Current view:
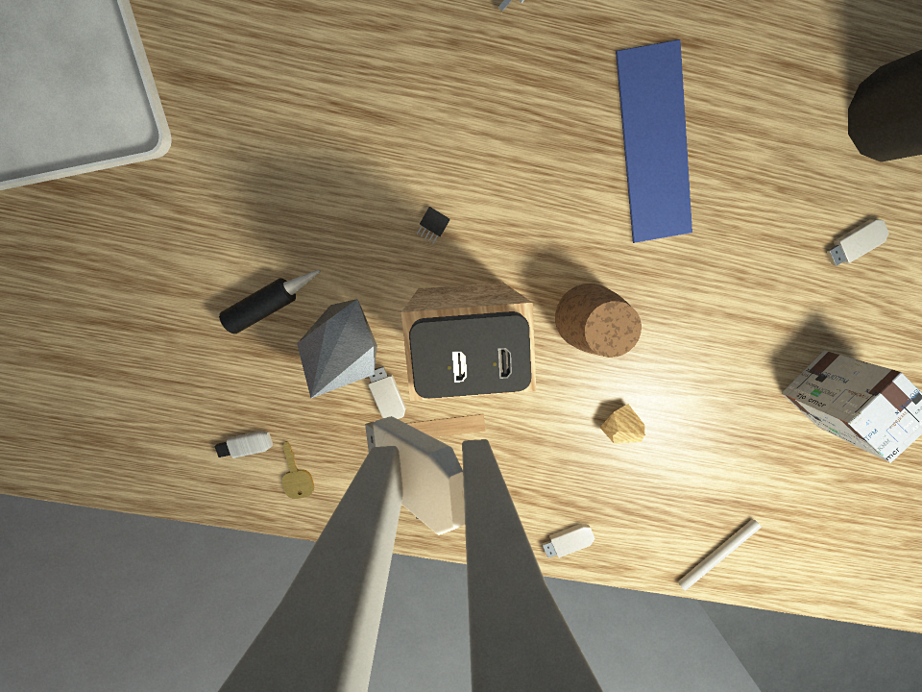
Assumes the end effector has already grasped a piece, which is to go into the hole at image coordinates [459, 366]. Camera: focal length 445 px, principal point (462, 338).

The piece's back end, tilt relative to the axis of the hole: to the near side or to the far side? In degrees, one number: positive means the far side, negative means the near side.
-11
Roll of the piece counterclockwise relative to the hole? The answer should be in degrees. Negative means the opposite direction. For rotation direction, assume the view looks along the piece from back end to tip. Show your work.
Across its tip, its midline runs from (367, 445) to (380, 440)
Matched to the hole, that would run from (367, 445) to (380, 440)
So it's rolled about 0°
=> 0
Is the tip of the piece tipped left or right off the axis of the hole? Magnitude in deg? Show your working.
Tip at (374, 443)
30 mm back along its center line: (423, 476)
If it were straight, that would be at (353, 496)
The difference has a component of 64.8 px right
At about 4.03 px/mm, that's 64.8 / 4.03 = 16.1 mm
Its back end leans asin(16.1 / 30) = 32° that way, so its tip points left
=> Left, 32°
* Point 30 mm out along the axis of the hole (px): (461, 384)
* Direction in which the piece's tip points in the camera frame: [-0.58, -0.09, 0.81]
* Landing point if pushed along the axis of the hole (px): (403, 366)
